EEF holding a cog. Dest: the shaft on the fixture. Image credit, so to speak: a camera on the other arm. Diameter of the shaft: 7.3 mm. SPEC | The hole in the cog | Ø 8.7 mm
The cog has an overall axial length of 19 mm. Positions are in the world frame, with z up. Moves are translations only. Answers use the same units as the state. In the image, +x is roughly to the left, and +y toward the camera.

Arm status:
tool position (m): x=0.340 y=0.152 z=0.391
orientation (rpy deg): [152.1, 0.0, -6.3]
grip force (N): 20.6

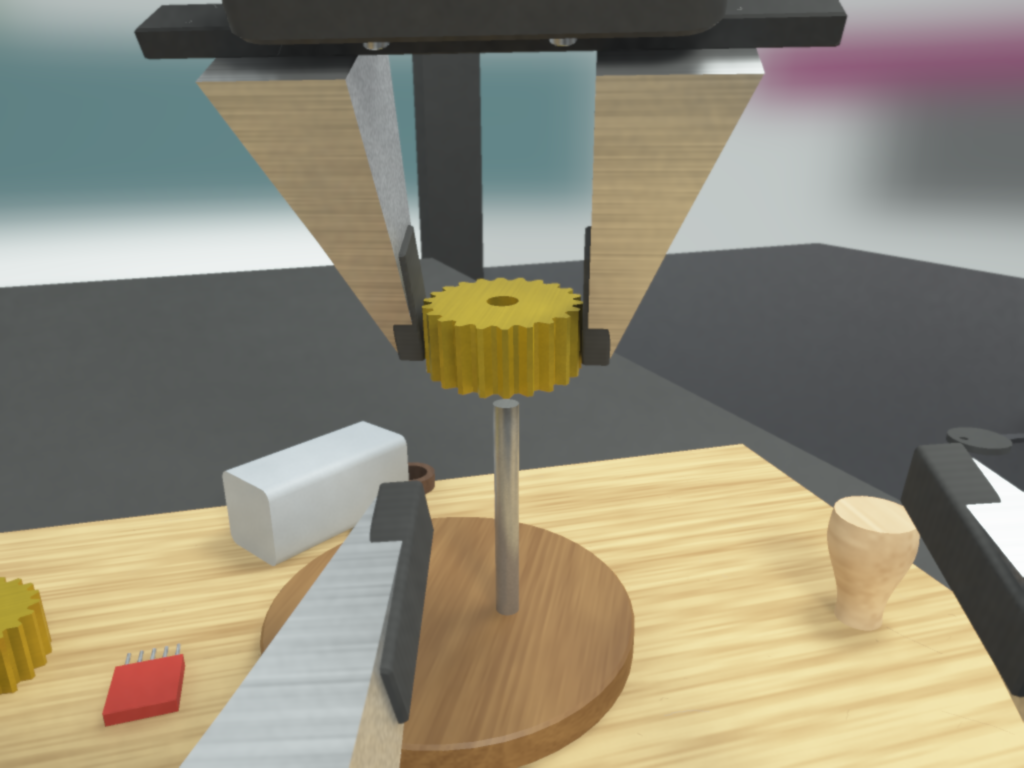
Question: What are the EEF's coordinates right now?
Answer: x=0.340 y=0.152 z=0.391
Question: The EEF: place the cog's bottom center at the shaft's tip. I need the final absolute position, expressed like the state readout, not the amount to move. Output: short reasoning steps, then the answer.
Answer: Now at x=0.340 y=0.152 z=0.391
Move by x=0.000 y=0.000 z=-0.011
x: 0.340 + 0.000 = 0.340
y: 0.152 + 0.000 = 0.152
z: 0.391 - 0.011 = 0.380
Final answer: x=0.340 y=0.152 z=0.380
